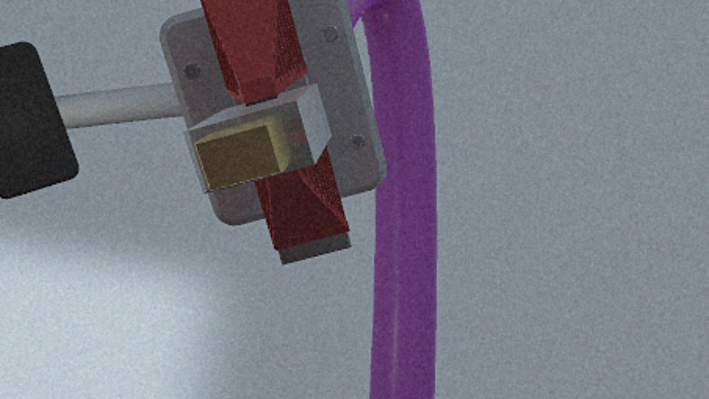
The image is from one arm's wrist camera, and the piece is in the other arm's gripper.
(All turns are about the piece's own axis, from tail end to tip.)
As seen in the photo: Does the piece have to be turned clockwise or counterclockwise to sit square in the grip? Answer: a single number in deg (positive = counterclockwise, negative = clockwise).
-1
